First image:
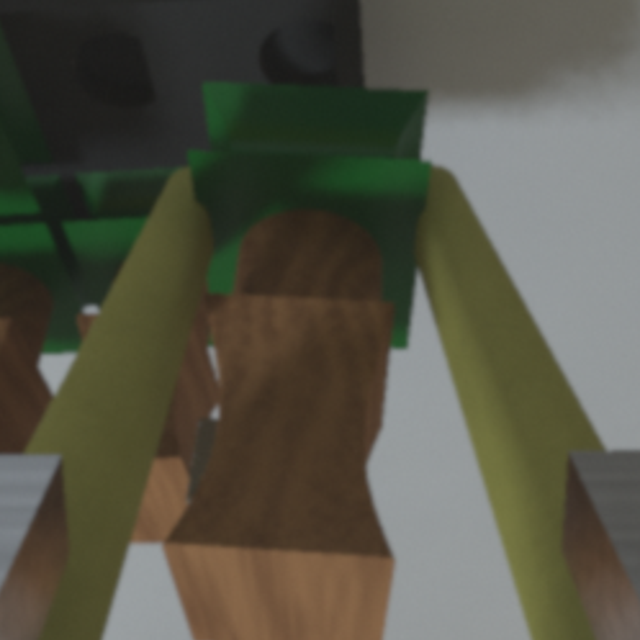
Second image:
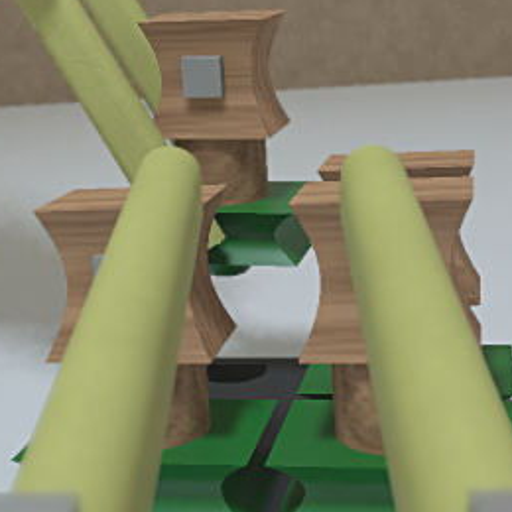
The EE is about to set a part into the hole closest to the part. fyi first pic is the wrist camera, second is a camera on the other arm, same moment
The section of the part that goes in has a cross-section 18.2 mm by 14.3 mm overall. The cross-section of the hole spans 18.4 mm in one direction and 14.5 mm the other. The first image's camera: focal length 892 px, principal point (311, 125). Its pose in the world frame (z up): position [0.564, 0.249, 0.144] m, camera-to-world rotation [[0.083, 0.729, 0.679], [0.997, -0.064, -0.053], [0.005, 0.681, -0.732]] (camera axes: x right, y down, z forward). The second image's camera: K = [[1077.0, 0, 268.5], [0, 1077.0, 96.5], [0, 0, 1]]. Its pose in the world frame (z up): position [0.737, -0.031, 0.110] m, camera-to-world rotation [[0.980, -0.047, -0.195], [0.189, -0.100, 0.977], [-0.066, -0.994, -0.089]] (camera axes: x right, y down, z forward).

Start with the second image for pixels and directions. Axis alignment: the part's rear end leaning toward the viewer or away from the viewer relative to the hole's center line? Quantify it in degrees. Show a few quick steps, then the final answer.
If it were straight, the part would be seen about 76° from end-on
It's seen about 72° from end-on
Its rear end leans 76 - 72 = 4° toward the viewer, so its leading end points away from the viewer
So: 4 degrees toward

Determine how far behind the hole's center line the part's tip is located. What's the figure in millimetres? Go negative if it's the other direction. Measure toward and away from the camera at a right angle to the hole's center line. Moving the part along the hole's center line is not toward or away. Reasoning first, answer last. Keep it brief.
The second image: leading end at (227, 269), hole at (233, 370)
The first image: leading end at (318, 160), hole at (307, 59)
Let g be the gap along the axis, d the offset away from the second image's camera, and s the offset to the right in the second image
s ≈ 0.3 mm
In the second image it looks 26.1 mm out along the axis: 0.94 g + 0.33 d = 26.1
In the first image it looks 1.7 mm across the axis (right is positive): 0.95 d + 0.32 s = 1.7
Solving: g = 27.2 mm, d = 1.7 mm
So: 1.7

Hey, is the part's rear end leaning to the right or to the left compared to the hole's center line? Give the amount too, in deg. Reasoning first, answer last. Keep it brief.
Leading end at (227, 269)
50 mm back along its center line: (216, 84)
If it were straight, that would be at (214, 82)
The difference has a component of 1.9 px to the right
At about 3.85 px/mm, that's 1.9 / 3.85 = 0.5 mm
Its rear end leans asin(0.5 / 50) = 1° that way, so its leading end points to the left
So: 1 degree right

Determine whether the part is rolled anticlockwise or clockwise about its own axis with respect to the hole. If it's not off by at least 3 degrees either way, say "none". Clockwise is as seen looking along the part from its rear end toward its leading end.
clockwise
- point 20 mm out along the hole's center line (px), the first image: (307, 132)
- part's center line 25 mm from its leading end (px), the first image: (308, 287)
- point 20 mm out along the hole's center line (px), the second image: (228, 297)
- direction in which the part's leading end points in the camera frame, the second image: [0.05, 0.99, 0.16]
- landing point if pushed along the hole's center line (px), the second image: (234, 368)
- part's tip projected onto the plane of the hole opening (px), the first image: (316, 58)
